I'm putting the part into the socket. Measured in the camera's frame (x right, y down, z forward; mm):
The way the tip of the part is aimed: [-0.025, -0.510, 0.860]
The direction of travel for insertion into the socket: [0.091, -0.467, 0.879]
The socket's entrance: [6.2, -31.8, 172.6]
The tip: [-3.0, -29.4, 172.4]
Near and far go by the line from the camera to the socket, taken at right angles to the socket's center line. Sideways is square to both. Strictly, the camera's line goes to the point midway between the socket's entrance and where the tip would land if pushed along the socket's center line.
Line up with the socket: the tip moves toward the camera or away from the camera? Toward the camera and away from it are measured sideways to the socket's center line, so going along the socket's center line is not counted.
toward
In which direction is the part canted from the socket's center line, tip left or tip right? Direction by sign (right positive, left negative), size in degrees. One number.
-7
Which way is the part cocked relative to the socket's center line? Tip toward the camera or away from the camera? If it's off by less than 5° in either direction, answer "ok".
ok
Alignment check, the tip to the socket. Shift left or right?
right
